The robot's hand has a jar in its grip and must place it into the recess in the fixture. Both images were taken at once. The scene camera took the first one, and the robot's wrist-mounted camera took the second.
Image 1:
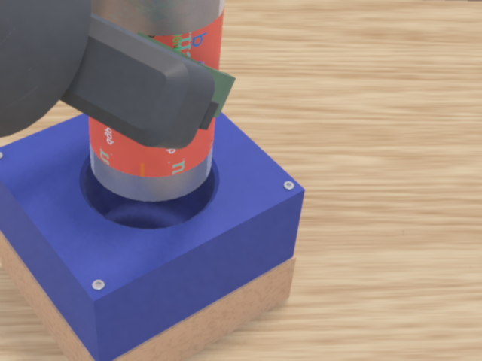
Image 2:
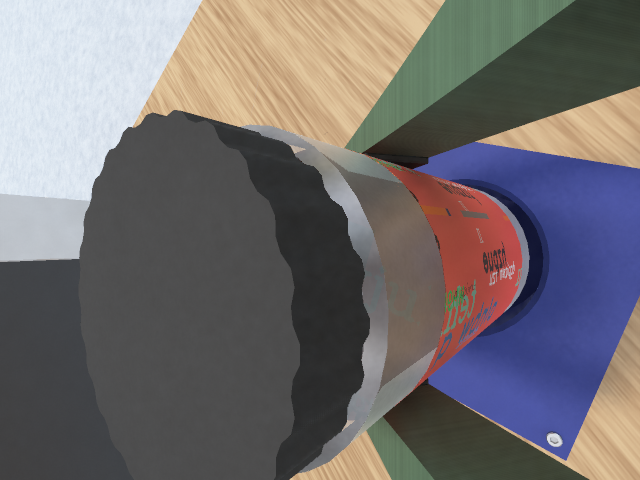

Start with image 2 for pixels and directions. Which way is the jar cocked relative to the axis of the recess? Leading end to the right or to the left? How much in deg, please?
3.9° right
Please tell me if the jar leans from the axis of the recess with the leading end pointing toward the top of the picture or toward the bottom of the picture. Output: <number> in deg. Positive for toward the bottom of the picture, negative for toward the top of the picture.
-1.5
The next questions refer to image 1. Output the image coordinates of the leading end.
(151, 163)
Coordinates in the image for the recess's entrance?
(149, 176)
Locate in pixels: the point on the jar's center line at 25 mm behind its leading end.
(152, 120)
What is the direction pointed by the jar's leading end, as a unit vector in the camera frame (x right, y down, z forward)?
[-0.08, 0.75, 0.66]
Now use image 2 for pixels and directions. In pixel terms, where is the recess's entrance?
(456, 258)
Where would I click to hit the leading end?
(450, 256)
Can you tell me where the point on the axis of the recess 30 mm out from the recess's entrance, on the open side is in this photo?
(434, 261)
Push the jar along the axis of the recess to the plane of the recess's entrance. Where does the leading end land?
(456, 255)
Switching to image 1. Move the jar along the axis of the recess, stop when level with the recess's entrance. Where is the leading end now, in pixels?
(151, 177)
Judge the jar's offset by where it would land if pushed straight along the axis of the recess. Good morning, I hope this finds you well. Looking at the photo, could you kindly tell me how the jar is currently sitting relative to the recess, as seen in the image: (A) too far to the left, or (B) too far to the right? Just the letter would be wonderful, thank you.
B
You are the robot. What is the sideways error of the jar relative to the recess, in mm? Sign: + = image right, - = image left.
+0.7 mm
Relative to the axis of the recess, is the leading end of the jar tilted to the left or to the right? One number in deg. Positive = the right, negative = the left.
-1.3
